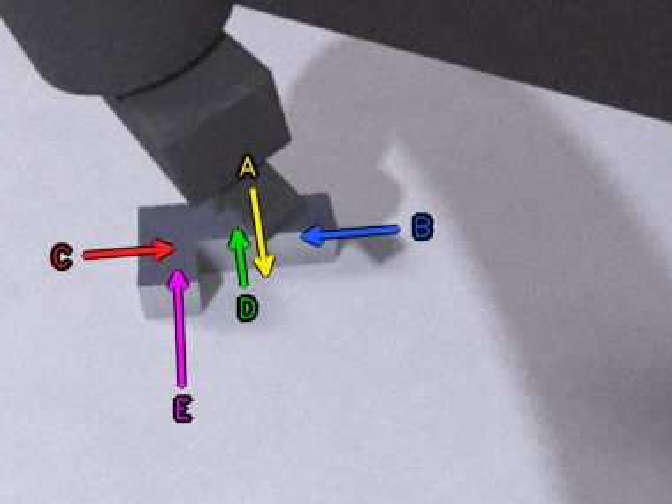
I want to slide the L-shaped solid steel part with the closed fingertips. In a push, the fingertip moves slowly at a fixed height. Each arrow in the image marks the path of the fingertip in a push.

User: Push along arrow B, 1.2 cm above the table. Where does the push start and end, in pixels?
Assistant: From [396, 229] to [305, 236]

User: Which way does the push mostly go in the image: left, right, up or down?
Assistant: left

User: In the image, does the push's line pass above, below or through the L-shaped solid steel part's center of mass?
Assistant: Through it

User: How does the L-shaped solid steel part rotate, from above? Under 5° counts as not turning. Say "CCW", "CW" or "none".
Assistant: none
